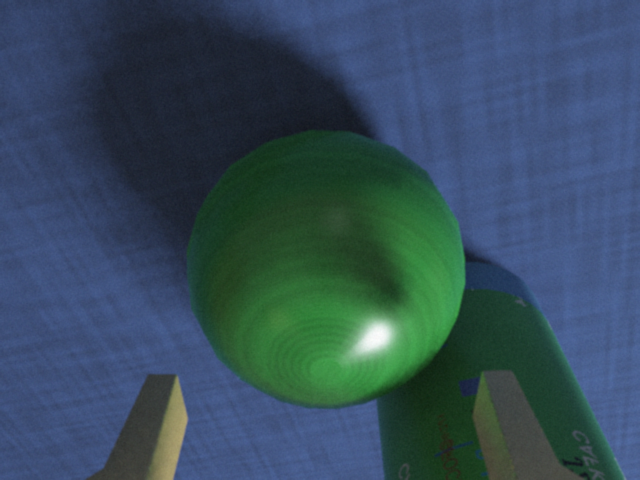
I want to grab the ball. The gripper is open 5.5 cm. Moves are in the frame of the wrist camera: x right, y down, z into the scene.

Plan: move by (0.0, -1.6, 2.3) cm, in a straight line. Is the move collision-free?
No.
